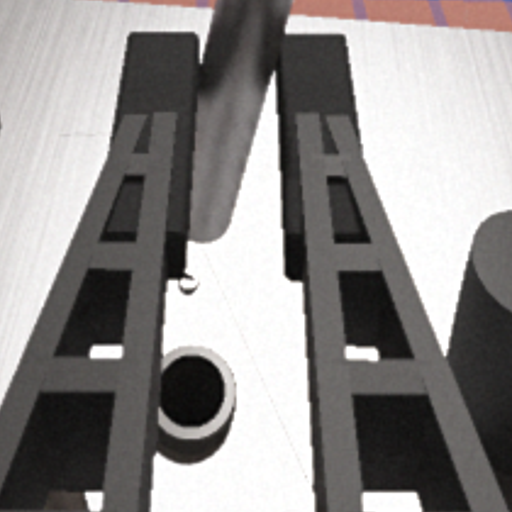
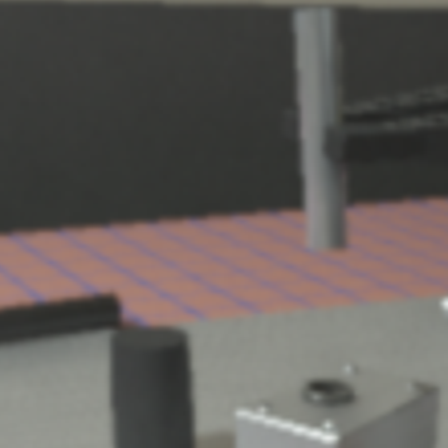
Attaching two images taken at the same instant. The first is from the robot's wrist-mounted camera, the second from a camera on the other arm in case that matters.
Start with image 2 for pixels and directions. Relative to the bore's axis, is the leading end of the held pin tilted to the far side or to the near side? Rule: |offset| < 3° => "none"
Near side

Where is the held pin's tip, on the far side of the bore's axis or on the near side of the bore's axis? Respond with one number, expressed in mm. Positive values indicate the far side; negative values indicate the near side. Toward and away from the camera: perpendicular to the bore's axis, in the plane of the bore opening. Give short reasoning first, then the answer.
Image 2: leading end at (328,249), bore at (327,387)
Image 1: leading end at (198,212), bore at (191,390)
Let g be the gap along the axis, d the offset away from image 2's camera, and s the offset to the right in image 2
s ≈ -0.6 mm
In image 2 it looks 35.9 mm out along the axis: 0.94 g + 0.33 d = 35.9
In image 1 it looks -0.2 mm across the axis (right is positive): 0.87 d - 0.5 s = -0.2
Solving: g = 38.4 mm, d = -0.6 mm
So: -0.6

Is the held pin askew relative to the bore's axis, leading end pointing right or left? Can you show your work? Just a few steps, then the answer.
Leading end at (328,249)
50 mm back along its center line: (318,44)
If it were straight, that would be at (333,44)
The difference has a component of 15.6 px left
At about 4.06 px/mm, that's 15.6 / 4.06 = 3.8 mm
Its back end leans asin(3.8 / 50) = 4° that way, so its leading end points right
So: Right

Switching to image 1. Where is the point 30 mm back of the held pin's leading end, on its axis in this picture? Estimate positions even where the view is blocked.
(239,58)

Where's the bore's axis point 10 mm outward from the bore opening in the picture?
(193,347)

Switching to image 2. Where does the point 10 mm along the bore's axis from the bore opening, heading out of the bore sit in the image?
(328,352)

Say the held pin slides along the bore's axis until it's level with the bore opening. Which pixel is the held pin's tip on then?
(325,387)

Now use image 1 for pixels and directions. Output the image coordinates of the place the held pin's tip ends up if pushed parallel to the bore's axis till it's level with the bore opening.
(190,384)
